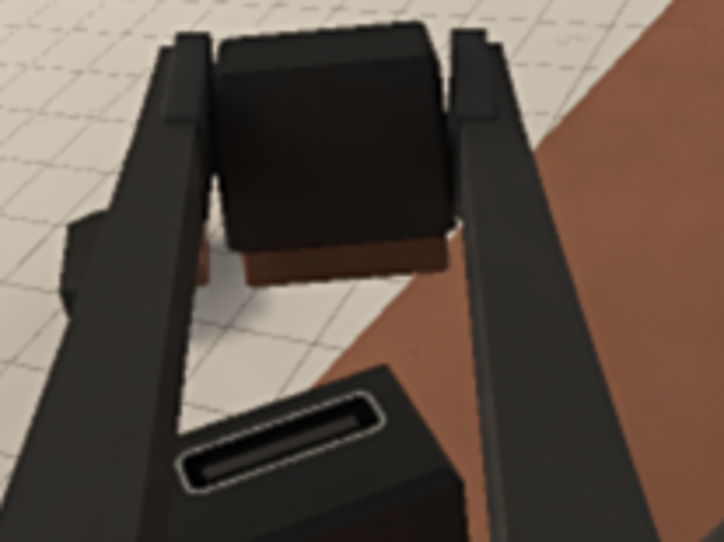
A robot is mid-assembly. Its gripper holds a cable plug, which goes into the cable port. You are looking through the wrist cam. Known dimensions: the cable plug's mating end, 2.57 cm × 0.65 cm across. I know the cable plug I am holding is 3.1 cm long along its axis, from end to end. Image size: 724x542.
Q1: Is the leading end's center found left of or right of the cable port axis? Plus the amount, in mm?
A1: 11.2 mm right
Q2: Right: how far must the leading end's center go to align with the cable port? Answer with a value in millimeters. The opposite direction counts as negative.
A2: -11.2
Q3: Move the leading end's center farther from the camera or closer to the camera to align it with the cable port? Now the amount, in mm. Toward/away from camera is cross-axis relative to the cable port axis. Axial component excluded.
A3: 0.9 mm closer
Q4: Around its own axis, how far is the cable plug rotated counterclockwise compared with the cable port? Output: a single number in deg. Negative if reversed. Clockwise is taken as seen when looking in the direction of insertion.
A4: -22
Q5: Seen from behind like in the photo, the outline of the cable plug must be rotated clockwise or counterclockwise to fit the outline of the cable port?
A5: counterclockwise
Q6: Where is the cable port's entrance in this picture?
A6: (281, 441)
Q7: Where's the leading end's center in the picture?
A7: (347, 266)
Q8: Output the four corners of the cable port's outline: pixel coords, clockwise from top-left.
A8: (177, 457), (365, 392), (384, 424), (191, 494)
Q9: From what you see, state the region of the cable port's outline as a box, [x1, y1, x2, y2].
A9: [177, 392, 384, 494]
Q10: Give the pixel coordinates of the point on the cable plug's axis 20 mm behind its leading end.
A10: (330, 126)
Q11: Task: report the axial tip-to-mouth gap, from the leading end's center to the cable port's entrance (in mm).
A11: 24.0
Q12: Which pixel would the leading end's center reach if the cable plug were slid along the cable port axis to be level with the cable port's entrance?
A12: (365, 423)
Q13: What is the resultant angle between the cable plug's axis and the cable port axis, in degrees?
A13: 0
